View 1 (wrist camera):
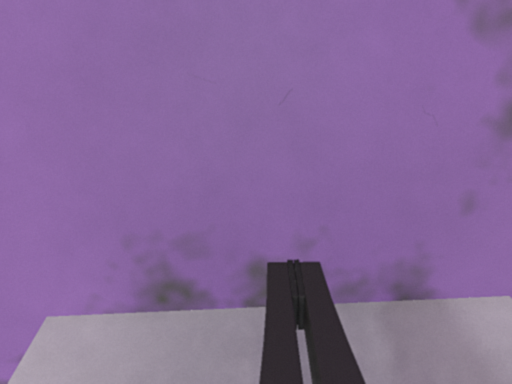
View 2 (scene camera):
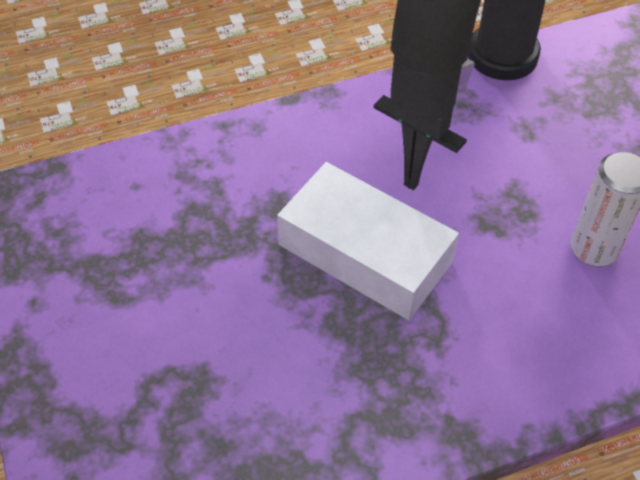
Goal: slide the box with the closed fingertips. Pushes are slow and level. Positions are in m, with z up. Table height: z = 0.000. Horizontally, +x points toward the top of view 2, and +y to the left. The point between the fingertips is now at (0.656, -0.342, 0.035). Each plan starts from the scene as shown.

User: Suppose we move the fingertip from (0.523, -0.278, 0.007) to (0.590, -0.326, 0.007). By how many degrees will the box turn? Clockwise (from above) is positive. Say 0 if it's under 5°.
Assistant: -34

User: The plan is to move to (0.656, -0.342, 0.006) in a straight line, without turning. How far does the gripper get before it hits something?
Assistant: All the way

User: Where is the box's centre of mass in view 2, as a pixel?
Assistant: (366, 239)

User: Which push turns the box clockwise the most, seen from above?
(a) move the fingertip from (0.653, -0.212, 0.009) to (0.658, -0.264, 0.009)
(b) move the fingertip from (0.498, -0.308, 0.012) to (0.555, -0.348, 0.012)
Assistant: (a)

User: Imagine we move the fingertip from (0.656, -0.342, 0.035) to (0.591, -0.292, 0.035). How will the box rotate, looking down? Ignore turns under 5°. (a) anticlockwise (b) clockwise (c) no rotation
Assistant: c

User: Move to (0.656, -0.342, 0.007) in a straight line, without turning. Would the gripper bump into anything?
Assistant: No

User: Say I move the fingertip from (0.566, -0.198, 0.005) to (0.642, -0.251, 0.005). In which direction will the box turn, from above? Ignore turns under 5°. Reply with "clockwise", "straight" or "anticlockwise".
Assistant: clockwise

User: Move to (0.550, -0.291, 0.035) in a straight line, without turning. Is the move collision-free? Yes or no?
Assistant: No

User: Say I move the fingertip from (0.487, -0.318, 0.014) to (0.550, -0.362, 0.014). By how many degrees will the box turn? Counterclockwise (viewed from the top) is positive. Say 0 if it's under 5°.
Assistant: 27

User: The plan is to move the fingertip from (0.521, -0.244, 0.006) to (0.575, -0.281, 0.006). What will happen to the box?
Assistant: It slides along with almost no turn.
